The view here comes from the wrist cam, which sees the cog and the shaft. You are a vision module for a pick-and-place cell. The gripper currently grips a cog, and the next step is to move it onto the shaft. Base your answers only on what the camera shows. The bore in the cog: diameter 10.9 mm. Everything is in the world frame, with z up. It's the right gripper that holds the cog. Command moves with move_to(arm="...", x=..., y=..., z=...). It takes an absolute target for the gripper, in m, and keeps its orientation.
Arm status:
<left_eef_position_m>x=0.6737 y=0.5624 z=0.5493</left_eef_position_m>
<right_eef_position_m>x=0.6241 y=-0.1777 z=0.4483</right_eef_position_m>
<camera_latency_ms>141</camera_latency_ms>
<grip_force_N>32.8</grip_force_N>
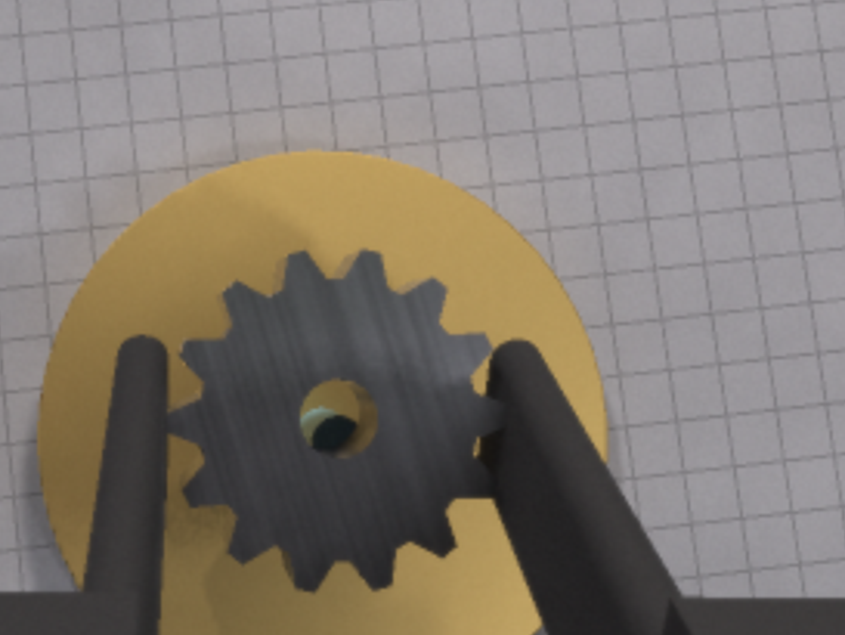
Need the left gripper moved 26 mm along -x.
move_to(arm="left", x=0.6477, y=0.5624, z=0.5493)
